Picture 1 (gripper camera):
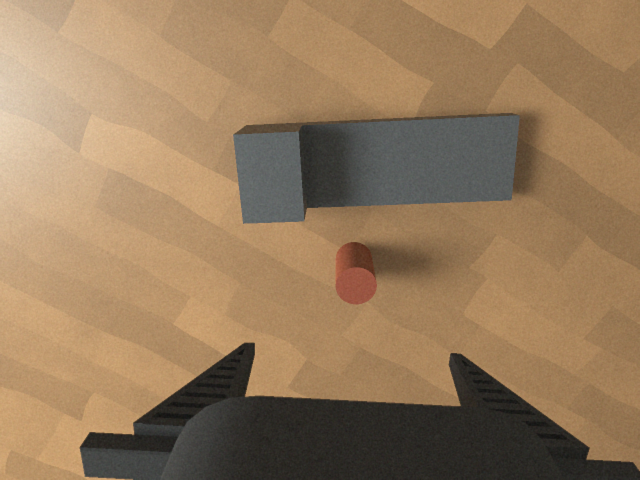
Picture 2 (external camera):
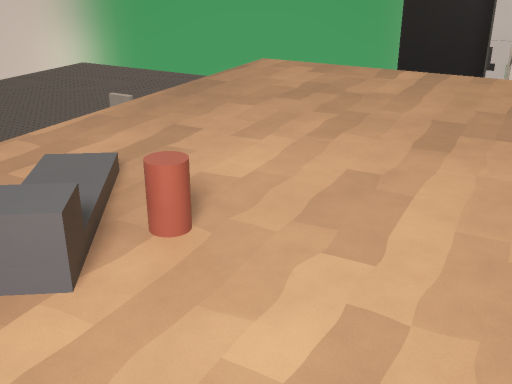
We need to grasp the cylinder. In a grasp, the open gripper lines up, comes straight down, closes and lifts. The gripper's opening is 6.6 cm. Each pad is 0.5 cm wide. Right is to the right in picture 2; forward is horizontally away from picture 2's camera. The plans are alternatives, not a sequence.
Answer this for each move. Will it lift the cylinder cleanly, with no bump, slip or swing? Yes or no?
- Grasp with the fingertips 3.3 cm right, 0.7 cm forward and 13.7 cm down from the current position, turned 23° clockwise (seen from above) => Yes
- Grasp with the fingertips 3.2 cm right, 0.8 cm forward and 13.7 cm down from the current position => Yes
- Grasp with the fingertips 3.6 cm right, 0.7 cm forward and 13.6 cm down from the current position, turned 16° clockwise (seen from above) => Yes
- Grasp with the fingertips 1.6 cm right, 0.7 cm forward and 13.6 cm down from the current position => No
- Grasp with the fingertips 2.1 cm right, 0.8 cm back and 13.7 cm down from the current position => No
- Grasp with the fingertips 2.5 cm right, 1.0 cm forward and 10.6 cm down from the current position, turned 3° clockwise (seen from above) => No
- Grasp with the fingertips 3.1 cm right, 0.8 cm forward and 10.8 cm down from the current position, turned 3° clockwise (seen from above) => No
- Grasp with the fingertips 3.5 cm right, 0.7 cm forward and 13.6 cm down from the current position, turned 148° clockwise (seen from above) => Yes
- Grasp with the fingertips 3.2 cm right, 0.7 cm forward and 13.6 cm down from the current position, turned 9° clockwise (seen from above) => Yes
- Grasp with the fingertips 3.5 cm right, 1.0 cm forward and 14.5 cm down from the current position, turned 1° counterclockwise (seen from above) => Yes
